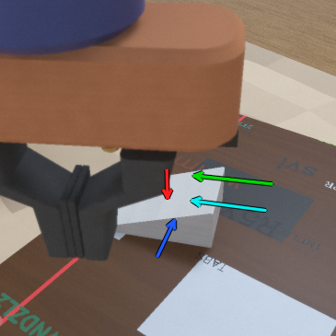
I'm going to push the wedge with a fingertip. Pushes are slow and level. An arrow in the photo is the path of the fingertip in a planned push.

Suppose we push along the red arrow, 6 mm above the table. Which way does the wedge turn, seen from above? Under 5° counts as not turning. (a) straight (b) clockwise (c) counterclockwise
c
